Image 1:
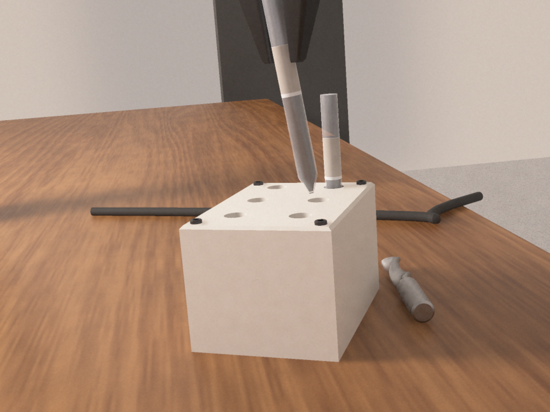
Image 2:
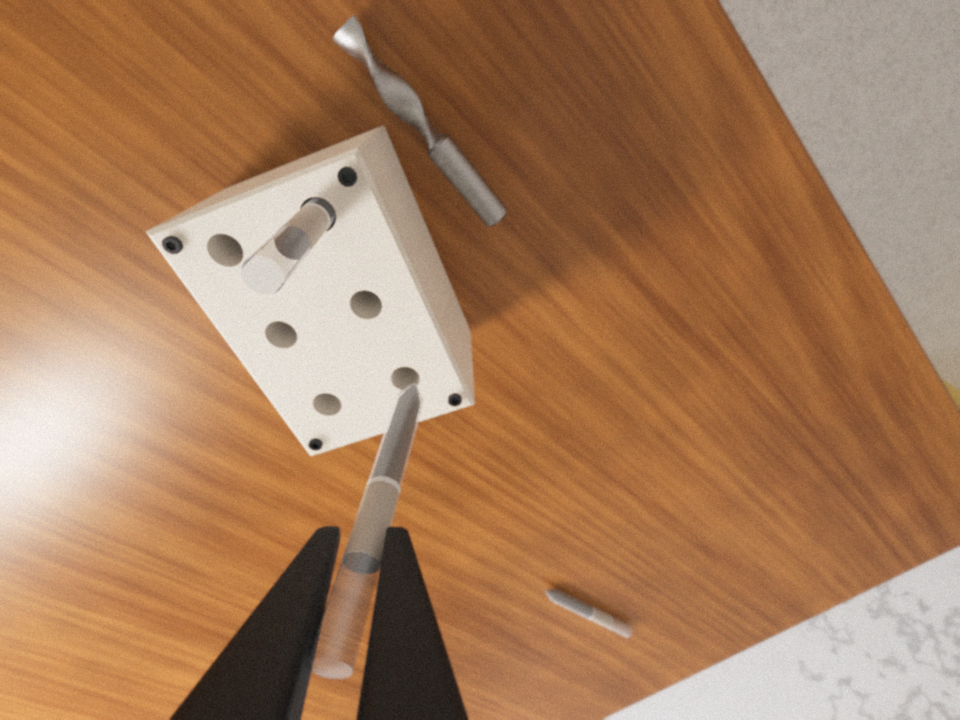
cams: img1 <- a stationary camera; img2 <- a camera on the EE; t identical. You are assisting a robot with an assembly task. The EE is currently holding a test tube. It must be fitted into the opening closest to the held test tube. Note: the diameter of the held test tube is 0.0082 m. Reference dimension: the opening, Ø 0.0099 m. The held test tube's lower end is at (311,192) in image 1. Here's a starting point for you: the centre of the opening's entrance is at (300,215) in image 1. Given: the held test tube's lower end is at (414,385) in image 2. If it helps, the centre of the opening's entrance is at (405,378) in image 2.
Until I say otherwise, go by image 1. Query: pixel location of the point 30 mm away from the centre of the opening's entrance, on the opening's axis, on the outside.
(295,144)
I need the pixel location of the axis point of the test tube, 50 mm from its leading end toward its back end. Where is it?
(287,73)
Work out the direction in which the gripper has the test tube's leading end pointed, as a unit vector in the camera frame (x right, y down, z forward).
[0.20, 0.96, 0.19]
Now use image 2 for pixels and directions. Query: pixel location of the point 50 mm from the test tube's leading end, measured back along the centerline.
(374,518)
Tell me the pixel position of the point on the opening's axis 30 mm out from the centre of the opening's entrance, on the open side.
(396,437)
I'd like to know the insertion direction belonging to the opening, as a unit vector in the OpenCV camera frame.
[-0.06, -0.51, 0.86]
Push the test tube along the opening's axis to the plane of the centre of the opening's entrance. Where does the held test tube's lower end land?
(416,370)
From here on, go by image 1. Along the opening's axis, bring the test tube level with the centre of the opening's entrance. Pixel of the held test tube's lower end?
(312,214)
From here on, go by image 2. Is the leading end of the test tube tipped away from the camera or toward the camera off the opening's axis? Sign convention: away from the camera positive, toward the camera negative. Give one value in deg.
-4.9
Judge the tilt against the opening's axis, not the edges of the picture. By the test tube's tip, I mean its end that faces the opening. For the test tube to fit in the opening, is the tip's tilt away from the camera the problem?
No
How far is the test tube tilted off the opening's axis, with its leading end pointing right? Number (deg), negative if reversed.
6.0
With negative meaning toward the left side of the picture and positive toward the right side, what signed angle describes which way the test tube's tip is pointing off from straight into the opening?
+6.0°
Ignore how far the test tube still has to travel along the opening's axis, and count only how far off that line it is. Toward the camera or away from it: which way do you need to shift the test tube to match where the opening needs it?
Away
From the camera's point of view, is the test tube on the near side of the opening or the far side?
The near side.
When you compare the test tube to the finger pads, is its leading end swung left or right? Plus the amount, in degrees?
Right, 6.5°
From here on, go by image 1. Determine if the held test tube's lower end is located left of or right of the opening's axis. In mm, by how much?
Right, 5.1 mm
